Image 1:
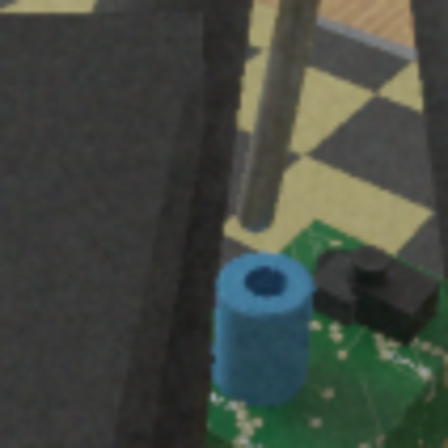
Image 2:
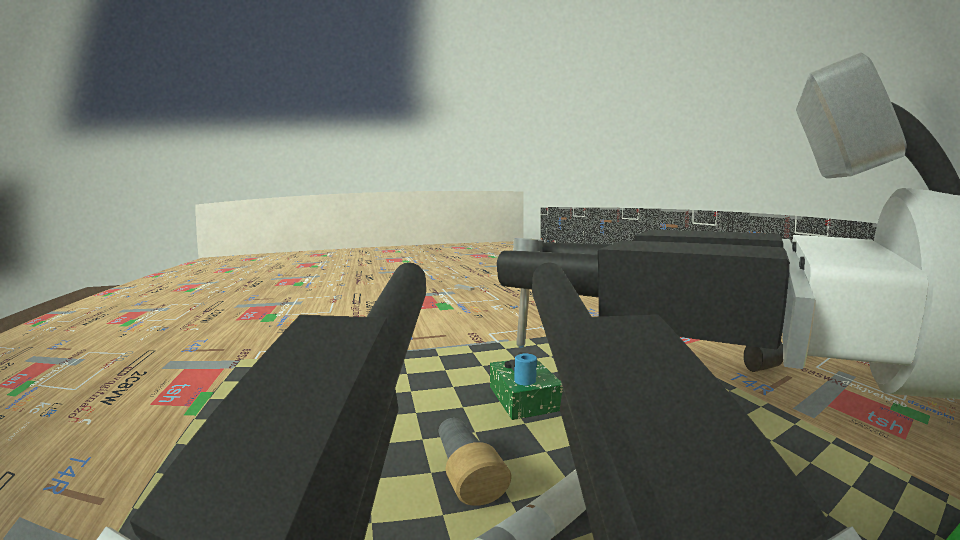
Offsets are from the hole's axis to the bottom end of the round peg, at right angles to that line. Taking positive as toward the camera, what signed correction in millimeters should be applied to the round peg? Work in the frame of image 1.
+2.2 mm
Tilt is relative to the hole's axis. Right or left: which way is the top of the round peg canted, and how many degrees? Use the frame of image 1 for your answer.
Right, 7 degrees
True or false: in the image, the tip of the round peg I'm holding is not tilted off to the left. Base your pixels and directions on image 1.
False
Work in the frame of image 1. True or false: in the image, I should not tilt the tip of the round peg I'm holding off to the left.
True
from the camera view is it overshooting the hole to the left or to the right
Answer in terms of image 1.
to the left
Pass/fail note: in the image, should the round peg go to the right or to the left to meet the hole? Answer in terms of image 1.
To the right
